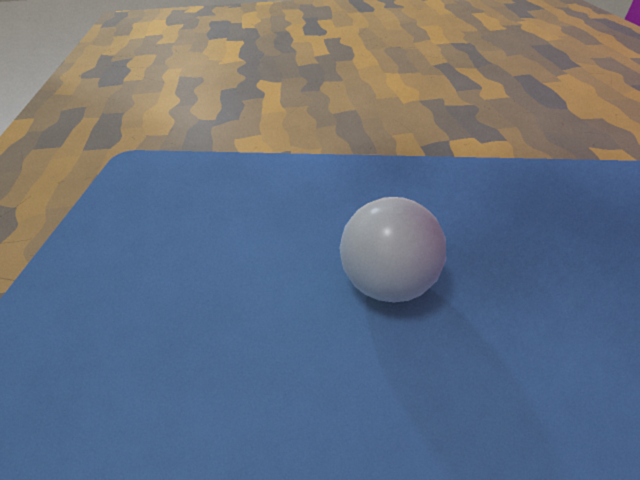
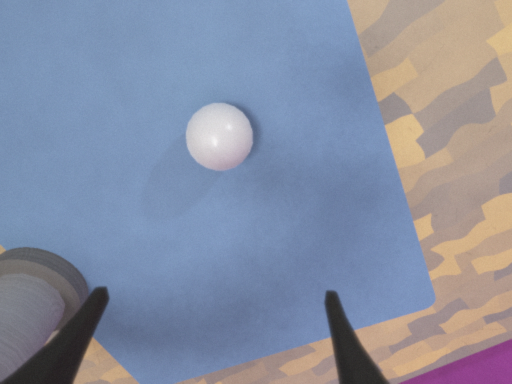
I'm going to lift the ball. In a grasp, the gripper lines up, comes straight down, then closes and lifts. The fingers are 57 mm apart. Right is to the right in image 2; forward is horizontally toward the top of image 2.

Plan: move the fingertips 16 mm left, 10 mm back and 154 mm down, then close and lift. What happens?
It's held firmly, and lifts cleanly.

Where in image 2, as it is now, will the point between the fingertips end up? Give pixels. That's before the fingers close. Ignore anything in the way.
(219, 136)

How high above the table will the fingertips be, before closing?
26 mm
